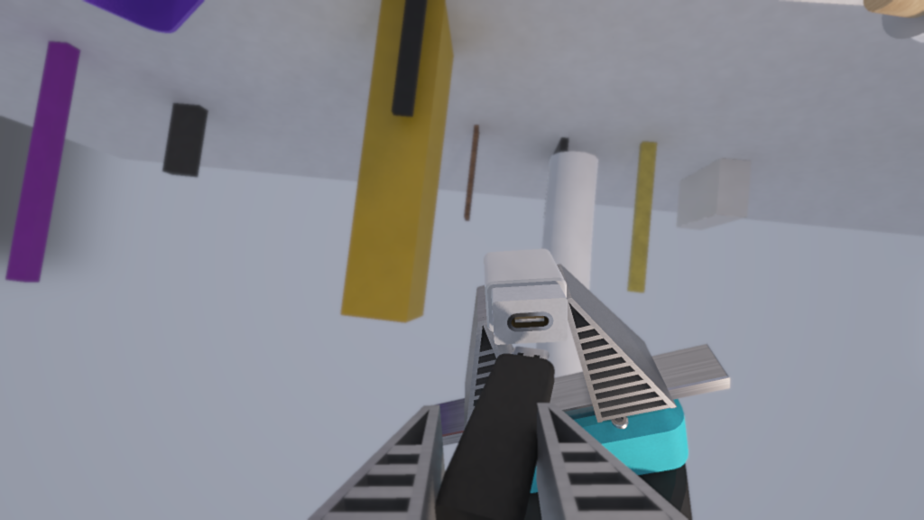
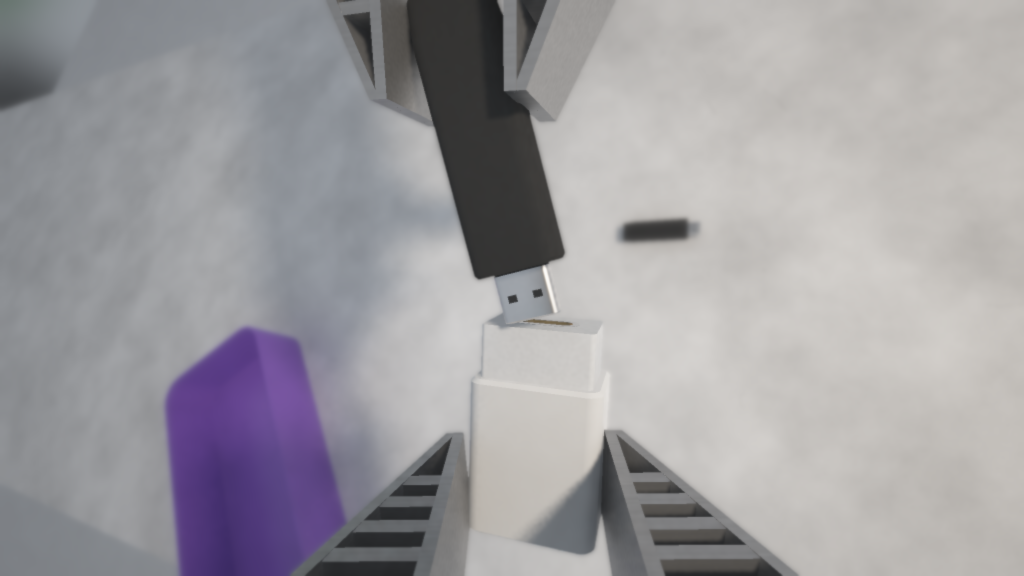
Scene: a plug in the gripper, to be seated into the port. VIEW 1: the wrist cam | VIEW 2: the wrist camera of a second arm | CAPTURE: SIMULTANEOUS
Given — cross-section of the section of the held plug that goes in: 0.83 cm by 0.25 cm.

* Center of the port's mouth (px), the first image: (530, 321)
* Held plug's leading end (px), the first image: (531, 352)
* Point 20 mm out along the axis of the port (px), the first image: (543, 372)
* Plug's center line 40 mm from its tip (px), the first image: (481, 500)
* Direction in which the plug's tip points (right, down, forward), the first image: [0.33, -0.35, 0.88]
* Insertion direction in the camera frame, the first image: [0.04, -0.33, 0.94]
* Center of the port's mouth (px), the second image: (544, 322)
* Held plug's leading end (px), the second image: (533, 318)
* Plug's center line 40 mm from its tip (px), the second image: (458, 30)
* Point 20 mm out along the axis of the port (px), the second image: (550, 188)
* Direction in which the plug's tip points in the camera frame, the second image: [0.25, 0.97, 0.05]
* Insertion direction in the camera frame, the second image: [-0.03, 0.99, 0.12]
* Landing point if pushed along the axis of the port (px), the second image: (533, 330)
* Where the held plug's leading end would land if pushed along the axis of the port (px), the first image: (530, 347)

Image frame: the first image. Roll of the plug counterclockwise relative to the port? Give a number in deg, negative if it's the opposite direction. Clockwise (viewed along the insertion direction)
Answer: -2

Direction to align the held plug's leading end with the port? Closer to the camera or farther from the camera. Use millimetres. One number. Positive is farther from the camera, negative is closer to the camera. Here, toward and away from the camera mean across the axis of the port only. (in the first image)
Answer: -6.6

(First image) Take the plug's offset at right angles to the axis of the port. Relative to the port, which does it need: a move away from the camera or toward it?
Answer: toward

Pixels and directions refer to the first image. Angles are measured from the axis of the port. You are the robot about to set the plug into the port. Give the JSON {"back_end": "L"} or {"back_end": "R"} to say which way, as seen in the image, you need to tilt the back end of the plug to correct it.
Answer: {"back_end": "R"}

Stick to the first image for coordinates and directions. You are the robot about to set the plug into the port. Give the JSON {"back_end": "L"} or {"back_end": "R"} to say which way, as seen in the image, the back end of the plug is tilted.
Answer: {"back_end": "L"}

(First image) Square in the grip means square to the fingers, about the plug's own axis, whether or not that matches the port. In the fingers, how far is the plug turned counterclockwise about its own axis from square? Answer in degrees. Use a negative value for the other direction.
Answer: 0
